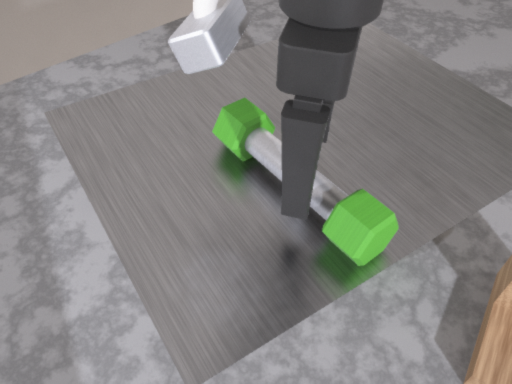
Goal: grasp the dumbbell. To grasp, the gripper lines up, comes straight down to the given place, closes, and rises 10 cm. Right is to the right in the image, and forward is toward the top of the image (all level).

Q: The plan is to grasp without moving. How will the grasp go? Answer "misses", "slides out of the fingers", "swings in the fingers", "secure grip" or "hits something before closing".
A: slides out of the fingers
